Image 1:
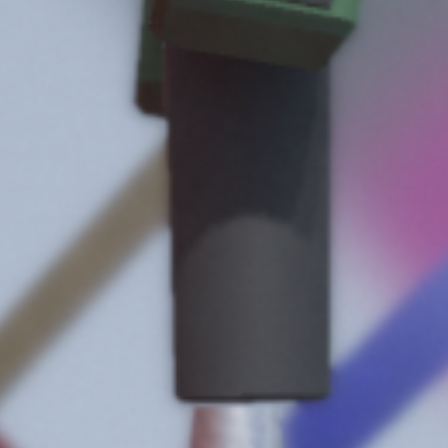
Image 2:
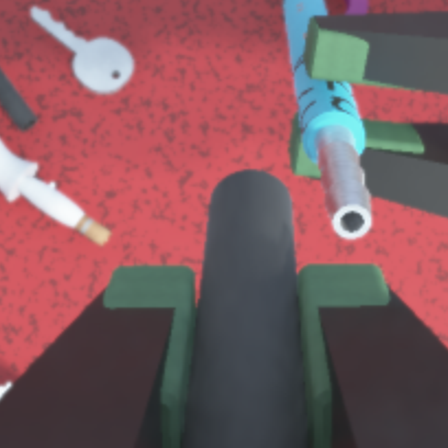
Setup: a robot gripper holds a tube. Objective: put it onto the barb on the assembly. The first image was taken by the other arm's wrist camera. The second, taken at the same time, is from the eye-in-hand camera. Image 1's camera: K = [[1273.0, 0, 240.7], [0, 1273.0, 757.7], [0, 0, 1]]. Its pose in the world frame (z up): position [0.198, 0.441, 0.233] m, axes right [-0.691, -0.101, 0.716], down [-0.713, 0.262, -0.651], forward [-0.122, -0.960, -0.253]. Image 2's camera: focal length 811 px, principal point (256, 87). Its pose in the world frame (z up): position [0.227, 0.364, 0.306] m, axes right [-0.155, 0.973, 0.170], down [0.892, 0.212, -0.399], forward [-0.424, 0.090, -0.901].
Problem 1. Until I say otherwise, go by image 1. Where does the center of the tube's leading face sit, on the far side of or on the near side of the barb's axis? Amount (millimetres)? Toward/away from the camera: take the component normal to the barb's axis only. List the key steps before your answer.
Image 1: leading end at (252, 402), barb at (235, 406)
Image 2: leading end at (250, 204), barb at (352, 221)
Let g be the gap along the axis, d the offset away from image 1's camera, and s the offset to the right in image 1
s ≈ 0.8 mm
In image 1 it looks 0.2 mm out along the axis: 1.0 g = 0.2
In image 2 it looks -9.4 mm across the axis (right is positive): -0.93 d + 0.36 s = -9.4
Solving: g = 0.2 mm, d = 10.4 mm
Answer: far side, 10.4 mm
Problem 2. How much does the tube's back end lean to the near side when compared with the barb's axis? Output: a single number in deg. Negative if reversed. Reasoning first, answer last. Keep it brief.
Leading end at (252, 402)
10 mm back along its center line: (249, 193)
If it were straight, that would be at (252, 193)
The difference has a component of 0.3 px to the far side
At about 3.33 px/mm, that's 0.3 / 3.33 = 0.1 mm
Its back end leans asin(0.1 / 10) = 1° that way, so its leading end points to the near side
Answer: -1
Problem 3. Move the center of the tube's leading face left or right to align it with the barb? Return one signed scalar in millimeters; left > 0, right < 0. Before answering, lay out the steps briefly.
Leading end at (252, 402), barb at (235, 406)
Gap along the axis ≈ 0.2 mm
Pushed straight on, it lands at (252, 407)
Its miss has a component of 16.7 px right
Scale that way ≈ 20.97 px/mm
Offset = 16.7 / 20.97 = 0.8 mm
Answer: 0.8
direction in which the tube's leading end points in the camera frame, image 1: [0.02, 0.97, 0.25]
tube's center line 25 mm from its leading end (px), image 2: (246, 385)
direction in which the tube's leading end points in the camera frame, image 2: [0.00, -0.38, 0.93]
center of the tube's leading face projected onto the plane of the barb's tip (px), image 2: (250, 203)
